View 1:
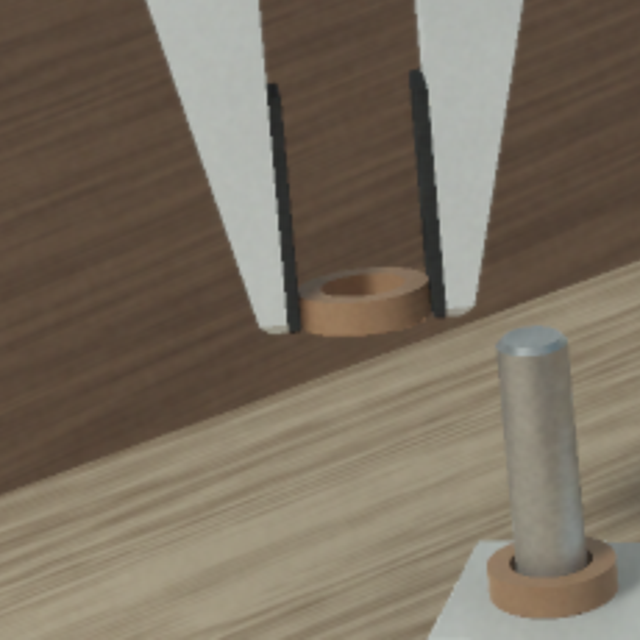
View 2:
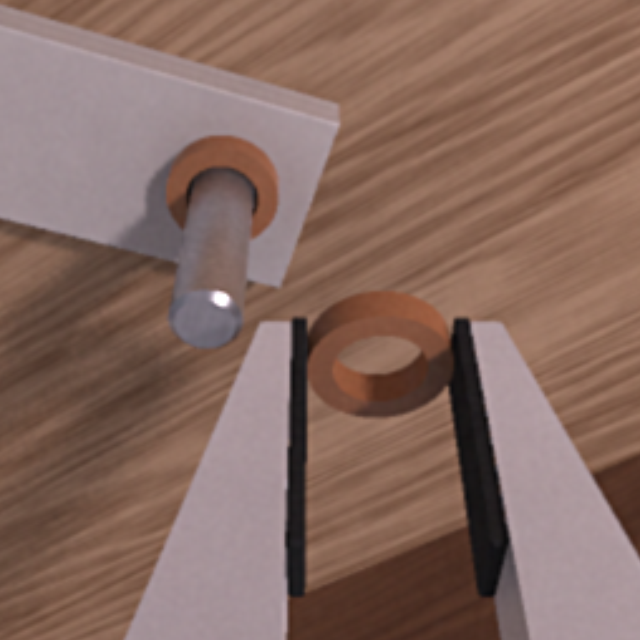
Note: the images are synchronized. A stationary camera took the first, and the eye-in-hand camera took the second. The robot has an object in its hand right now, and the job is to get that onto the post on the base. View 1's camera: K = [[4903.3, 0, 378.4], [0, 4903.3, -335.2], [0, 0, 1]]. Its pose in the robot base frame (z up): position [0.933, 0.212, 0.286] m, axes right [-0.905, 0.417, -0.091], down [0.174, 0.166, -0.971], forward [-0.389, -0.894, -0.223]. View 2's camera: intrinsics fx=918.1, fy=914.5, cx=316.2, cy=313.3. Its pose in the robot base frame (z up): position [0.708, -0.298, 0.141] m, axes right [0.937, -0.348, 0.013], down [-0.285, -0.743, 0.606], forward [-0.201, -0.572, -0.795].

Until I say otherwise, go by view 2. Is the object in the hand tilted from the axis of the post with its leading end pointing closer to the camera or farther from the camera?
closer
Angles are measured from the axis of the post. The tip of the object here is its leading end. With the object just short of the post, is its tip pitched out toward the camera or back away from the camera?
Out toward the camera
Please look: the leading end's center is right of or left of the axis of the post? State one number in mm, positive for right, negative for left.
22.2
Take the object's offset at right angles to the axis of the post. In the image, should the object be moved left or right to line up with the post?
Left
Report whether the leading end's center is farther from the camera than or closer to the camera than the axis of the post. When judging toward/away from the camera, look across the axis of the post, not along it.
closer
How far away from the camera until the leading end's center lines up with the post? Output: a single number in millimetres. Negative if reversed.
2.1
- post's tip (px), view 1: (531, 336)
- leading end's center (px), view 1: (366, 319)
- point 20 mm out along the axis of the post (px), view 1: (518, 198)
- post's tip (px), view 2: (205, 324)
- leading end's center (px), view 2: (377, 342)
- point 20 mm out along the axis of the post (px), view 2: (190, 432)
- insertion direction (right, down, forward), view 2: [-0.01, -0.61, 0.80]
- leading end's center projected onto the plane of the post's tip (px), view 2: (375, 315)
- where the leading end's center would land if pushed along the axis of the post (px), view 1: (369, 358)
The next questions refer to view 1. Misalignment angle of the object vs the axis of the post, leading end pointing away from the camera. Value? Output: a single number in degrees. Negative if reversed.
-5.4
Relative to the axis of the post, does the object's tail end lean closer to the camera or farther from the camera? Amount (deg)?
farther, 5.4 degrees
